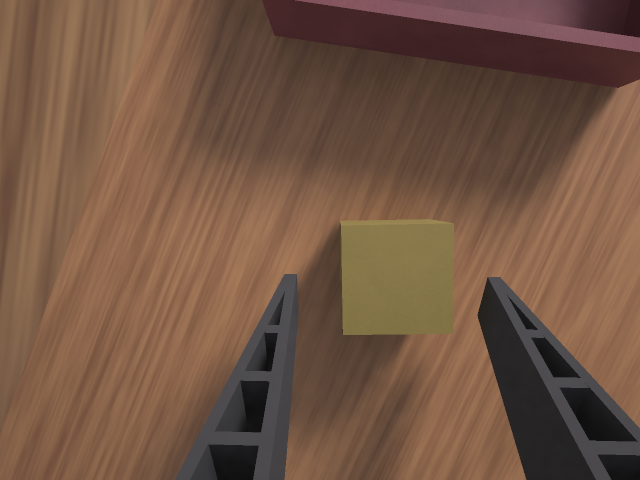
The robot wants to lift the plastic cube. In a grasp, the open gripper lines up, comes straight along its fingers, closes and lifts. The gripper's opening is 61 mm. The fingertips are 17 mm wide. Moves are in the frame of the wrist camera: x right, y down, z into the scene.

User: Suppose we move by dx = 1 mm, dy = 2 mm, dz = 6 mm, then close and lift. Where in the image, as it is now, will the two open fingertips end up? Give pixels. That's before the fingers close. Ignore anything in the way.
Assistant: (302, 297) and (480, 300)

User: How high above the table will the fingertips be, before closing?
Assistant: 15 mm

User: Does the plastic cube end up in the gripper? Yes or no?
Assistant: Yes
